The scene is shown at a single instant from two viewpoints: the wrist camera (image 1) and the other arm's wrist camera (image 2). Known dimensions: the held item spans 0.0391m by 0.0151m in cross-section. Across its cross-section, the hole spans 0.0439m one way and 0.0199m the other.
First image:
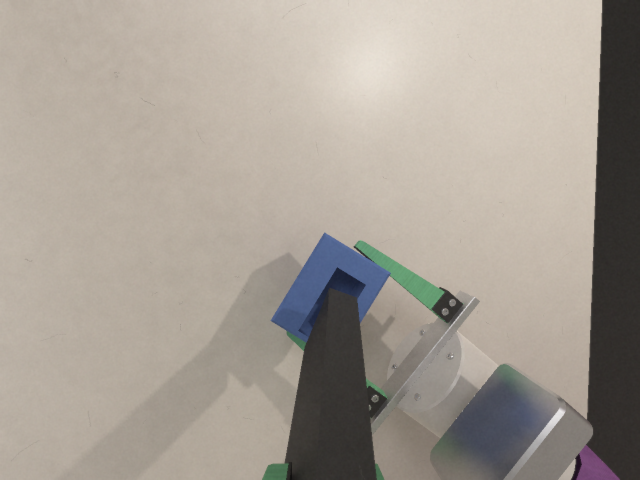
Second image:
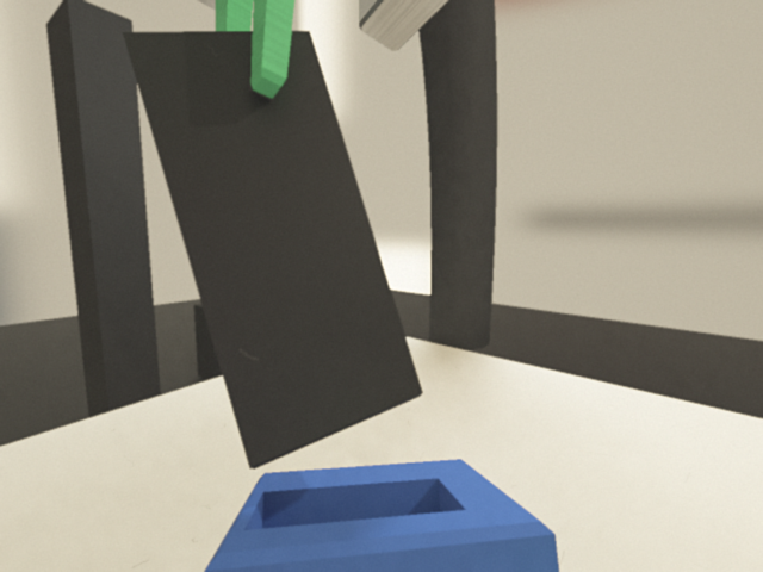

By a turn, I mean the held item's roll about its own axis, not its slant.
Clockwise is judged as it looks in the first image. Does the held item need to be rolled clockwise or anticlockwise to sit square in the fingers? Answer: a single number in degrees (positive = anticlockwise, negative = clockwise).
21
